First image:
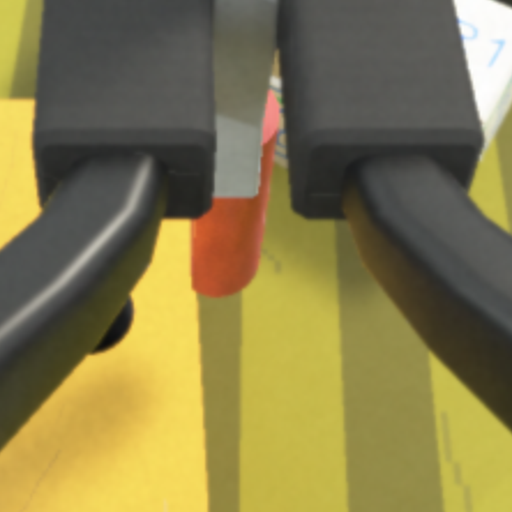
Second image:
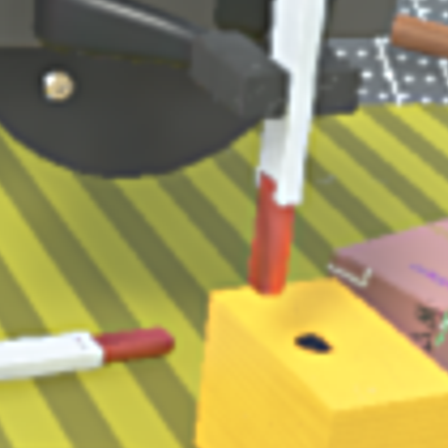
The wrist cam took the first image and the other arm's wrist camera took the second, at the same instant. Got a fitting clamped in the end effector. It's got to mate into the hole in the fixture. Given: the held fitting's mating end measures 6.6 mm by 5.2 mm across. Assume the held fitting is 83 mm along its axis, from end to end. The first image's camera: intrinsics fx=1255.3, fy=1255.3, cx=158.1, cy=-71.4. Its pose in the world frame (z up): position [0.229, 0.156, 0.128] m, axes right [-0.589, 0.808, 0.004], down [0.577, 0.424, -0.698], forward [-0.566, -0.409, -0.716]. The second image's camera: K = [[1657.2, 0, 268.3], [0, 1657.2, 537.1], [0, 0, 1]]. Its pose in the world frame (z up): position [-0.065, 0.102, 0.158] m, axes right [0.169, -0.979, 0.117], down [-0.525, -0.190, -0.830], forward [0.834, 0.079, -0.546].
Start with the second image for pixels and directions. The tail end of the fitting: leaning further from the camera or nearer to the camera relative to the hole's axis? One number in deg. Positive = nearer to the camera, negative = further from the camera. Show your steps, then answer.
If it were straight, the fitting would be seen about 65° from end-on
It's seen about 66° from end-on
Its tail end leans 66 - 65 = 1° further from the camera, so its tip points nearer to the camera
Final answer: -1
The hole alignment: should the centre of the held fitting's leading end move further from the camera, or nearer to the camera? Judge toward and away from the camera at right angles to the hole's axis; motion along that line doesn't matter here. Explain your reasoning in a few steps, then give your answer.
The second image: tip at (267,290), hole at (315,343)
The first image: tip at (214,266), hole at (89,311)
Let g be the gap along the axis, d the offset away from the second image's camera, and s the offset to the right in the second image
s ≈ -9.4 mm
In the second image it looks 7.5 mm out along the axis: 0.9 g + 0.44 d + 0.01 s = 7.5
In the first image it looks 2.4 mm out along the axis: 0.46 g - 0.71 d + 0.53 s = 2.4
Solving: g = 10.3 mm, d = -3.7 mm
Final answer: Further
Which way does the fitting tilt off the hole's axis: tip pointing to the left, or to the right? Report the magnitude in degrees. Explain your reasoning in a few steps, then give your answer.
Tip at (267,290)
30 mm back along its center line: (287,115)
If it were straight, that would be at (289,116)
The difference has a component of 2.2 px to the left
At about 6.38 px/mm, that's 2.2 / 6.38 = 0.3 mm
Its tail end leans asin(0.3 / 30) = 1° that way, so its tip points to the right
Final answer: 1 degree right
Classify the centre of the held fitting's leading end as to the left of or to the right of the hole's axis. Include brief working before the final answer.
Tip at (267,290), hole at (315,343)
Gap along the axis ≈ 10.3 mm
Pushed straight in, it lands at (260,345)
Its miss has a component of 55.0 px to the left
Scale that way ≈ 5.85 px/mm
Offset = 55.0 / 5.85 = 9.4 mm
Final answer: Left
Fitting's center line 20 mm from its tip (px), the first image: (228,112)
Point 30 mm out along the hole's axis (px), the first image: (72,92)
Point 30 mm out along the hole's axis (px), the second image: (340,178)
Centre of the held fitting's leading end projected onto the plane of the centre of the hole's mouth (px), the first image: (210,330)
